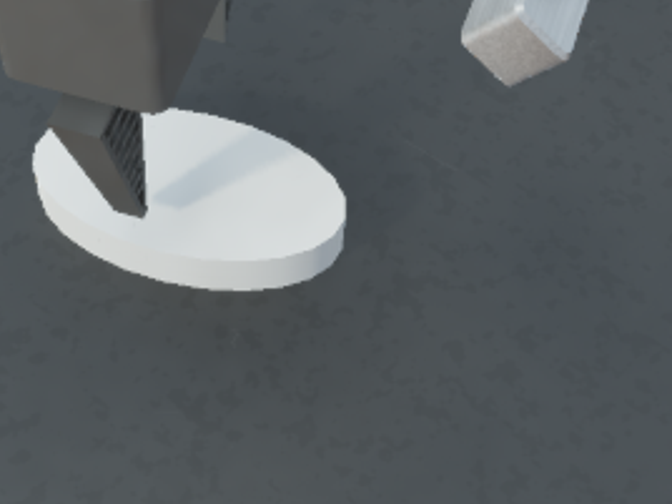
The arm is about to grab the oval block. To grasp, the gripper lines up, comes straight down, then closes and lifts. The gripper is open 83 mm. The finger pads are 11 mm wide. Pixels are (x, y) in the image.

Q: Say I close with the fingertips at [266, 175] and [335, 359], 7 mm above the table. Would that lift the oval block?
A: No
